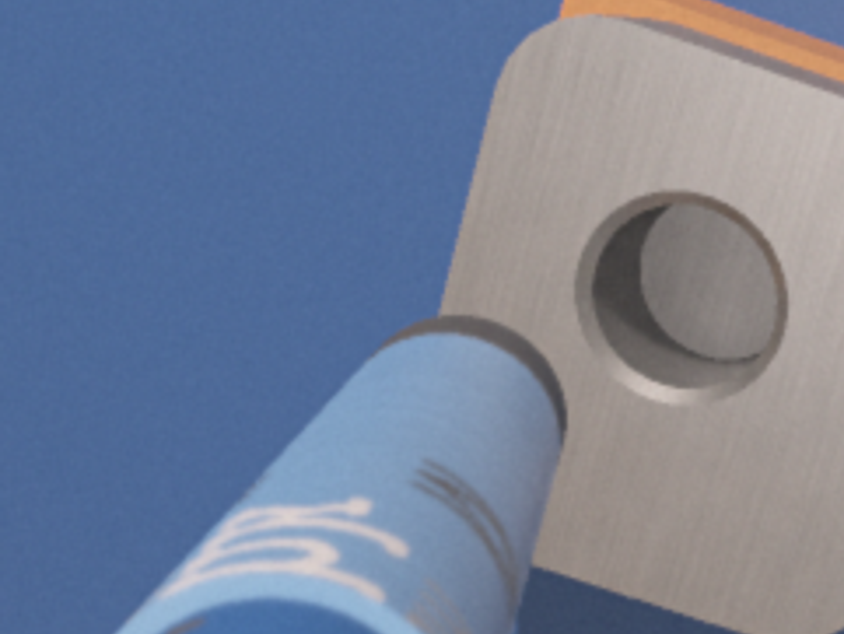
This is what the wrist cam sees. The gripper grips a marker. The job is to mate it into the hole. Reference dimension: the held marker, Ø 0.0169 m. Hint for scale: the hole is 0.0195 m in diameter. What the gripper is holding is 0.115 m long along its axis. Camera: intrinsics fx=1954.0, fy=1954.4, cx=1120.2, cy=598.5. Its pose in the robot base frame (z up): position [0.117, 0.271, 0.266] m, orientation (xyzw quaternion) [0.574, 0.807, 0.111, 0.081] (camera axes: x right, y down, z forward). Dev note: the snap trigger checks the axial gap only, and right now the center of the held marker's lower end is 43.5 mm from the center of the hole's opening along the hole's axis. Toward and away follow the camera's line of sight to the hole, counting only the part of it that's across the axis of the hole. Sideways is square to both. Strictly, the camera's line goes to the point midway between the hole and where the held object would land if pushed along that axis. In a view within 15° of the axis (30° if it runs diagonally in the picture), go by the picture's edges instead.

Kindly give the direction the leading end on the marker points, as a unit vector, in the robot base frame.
[0.06, -0.21, -0.98]
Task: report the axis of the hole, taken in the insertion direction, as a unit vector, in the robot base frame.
[0.00, 0.00, -1.00]
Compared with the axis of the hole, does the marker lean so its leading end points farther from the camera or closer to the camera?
Farther
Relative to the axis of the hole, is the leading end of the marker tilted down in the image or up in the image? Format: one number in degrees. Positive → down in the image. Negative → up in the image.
-6
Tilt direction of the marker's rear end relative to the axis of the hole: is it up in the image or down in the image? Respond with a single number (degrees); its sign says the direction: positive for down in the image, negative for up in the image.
6
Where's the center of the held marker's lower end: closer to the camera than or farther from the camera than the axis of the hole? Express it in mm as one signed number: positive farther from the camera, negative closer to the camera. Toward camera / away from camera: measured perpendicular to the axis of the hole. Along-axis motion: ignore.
9.9
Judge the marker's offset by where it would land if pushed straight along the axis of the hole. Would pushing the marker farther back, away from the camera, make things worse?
Yes
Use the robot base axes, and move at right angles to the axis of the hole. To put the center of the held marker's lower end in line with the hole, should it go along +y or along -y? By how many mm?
7.1 mm +y
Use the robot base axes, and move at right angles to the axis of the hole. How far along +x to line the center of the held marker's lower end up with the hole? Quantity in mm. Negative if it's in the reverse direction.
-6.8
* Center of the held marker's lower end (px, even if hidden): x=463, y=413
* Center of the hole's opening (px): x=681, y=299
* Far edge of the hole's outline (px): x=603, y=343
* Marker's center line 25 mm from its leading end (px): x=427, y=478
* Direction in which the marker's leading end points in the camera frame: [-0.21, -0.28, 0.94]
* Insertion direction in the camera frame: [0.00, -0.27, 0.96]
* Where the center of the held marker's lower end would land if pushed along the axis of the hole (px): x=598, y=338
